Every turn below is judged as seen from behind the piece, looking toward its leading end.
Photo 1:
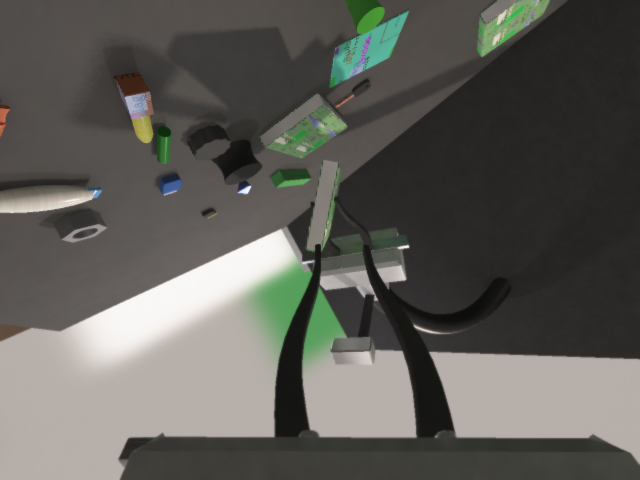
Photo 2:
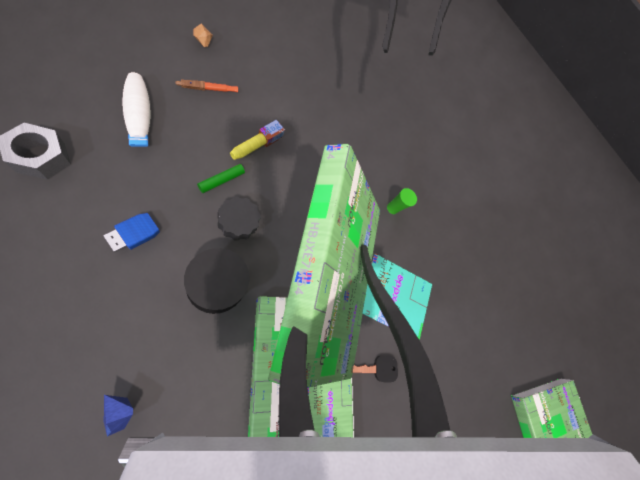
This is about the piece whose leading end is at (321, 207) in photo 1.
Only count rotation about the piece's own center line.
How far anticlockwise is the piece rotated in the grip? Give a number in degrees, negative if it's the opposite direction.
24

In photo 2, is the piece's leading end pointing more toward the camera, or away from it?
away
